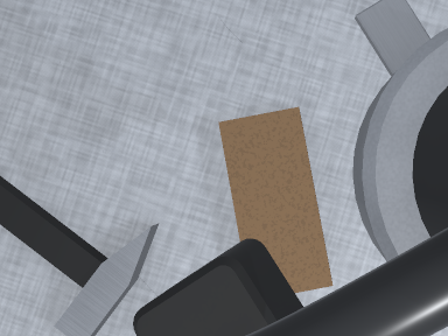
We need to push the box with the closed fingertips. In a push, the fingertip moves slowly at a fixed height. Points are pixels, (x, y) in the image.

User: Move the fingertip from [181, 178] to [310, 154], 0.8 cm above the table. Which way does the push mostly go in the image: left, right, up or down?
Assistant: right

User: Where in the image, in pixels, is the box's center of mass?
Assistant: [276, 202]

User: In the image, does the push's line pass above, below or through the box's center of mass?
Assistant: Above it

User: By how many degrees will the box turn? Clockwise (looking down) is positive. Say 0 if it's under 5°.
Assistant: 50
